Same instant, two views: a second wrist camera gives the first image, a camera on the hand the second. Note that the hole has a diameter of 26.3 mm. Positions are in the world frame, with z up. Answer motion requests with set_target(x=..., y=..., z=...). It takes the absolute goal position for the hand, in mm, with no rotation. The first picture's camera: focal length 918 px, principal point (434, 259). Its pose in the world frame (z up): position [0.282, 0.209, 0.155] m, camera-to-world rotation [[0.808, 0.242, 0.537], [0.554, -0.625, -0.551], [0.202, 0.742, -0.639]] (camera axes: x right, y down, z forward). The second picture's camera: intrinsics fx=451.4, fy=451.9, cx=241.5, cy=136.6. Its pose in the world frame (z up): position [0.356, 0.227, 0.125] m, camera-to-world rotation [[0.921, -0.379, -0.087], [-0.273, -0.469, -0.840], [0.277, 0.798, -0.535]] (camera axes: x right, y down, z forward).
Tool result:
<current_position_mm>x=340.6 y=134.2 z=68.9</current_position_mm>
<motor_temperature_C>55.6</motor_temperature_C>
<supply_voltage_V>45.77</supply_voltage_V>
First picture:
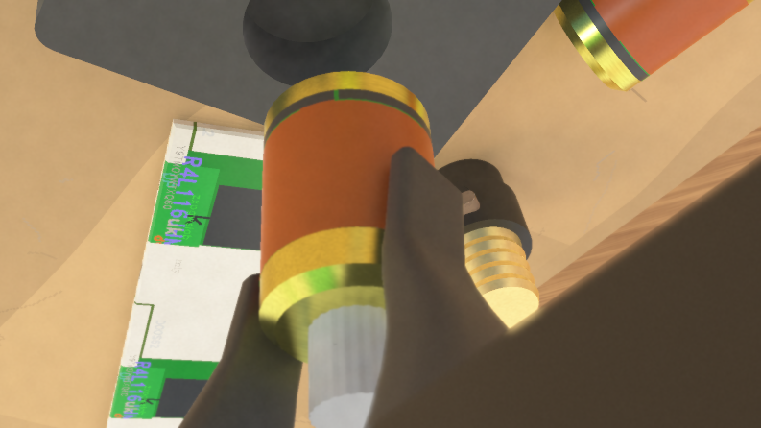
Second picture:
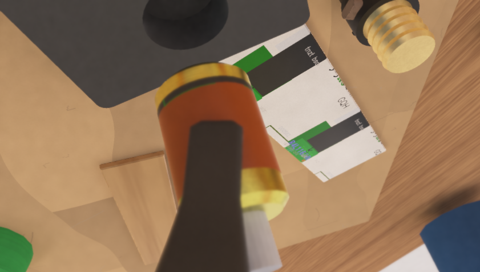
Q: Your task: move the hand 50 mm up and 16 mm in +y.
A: set_target(x=340.6, y=150.2, z=118.9)
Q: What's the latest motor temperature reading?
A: 55.6 C
